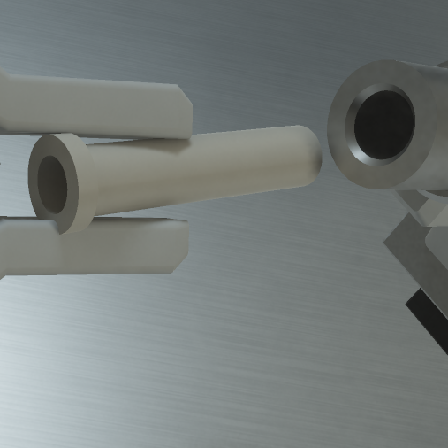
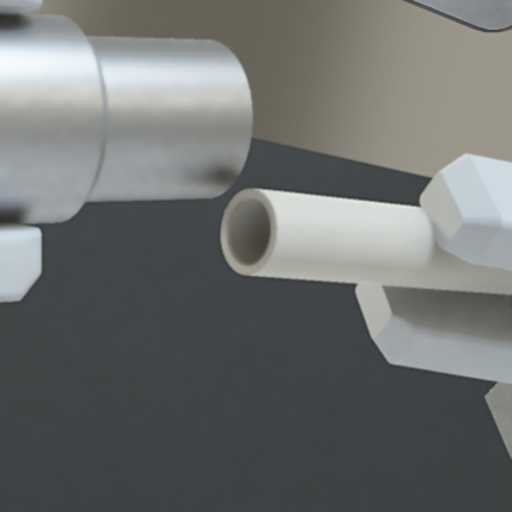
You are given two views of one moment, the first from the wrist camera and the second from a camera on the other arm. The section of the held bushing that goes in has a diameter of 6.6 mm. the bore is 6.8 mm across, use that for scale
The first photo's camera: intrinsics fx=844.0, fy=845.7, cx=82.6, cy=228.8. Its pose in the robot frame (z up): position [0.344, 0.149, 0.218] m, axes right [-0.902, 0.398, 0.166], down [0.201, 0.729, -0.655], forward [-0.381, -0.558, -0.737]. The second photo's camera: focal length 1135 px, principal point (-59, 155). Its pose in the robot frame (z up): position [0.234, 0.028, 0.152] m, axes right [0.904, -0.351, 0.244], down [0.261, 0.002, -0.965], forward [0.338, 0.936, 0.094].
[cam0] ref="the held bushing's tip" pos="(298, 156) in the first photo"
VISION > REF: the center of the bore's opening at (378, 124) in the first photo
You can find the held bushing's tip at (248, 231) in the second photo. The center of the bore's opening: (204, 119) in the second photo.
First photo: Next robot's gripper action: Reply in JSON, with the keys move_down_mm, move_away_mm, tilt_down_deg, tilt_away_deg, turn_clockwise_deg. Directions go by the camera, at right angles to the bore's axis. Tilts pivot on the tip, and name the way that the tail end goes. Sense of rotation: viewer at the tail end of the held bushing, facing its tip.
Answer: {"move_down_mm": -3.7, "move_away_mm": -9.3, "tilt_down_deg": -7, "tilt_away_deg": -2, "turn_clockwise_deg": 0}
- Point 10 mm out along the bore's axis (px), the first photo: (310, 118)
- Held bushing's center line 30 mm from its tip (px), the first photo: (61, 183)
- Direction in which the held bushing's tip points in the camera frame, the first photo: [0.84, -0.13, 0.52]
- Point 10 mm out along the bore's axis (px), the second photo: (306, 119)
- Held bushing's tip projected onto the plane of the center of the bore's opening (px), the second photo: (242, 231)
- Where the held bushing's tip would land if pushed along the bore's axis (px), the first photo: (302, 156)

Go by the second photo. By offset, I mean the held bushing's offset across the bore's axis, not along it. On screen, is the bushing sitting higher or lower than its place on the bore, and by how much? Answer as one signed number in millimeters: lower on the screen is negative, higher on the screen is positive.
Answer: -8.9 mm

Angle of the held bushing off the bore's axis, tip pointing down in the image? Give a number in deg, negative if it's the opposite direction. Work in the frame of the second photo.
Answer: -6

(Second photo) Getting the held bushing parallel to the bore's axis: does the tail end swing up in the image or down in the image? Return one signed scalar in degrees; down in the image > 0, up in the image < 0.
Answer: -6

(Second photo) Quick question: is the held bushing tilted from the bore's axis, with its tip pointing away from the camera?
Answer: No
